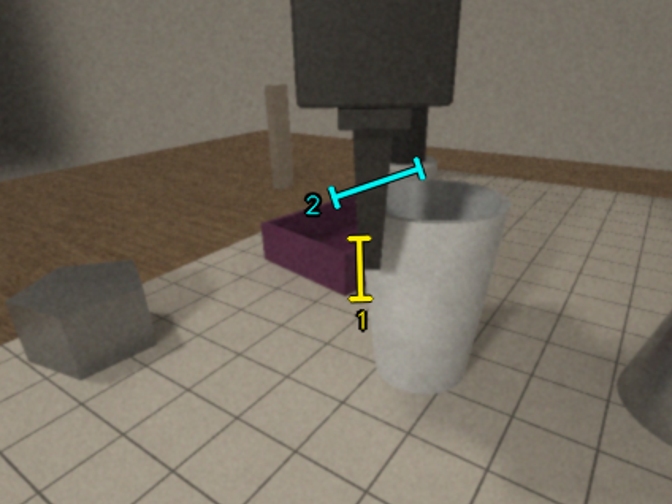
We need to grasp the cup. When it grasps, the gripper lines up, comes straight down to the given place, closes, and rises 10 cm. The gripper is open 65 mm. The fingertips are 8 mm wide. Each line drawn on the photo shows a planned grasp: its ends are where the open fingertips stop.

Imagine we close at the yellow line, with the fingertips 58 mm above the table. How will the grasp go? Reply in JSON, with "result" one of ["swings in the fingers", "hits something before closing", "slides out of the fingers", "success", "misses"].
{"result": "slides out of the fingers"}
